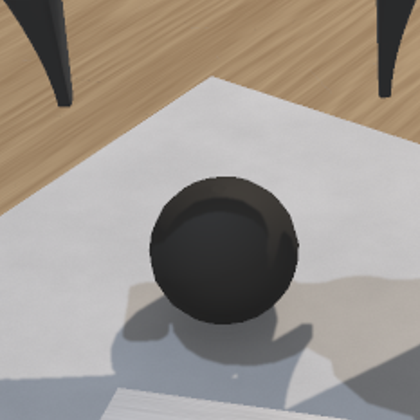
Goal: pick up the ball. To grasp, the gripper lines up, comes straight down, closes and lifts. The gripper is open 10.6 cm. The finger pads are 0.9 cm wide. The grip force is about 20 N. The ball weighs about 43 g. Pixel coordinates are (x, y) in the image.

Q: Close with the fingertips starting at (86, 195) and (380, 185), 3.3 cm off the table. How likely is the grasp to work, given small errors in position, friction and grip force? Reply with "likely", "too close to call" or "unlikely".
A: unlikely
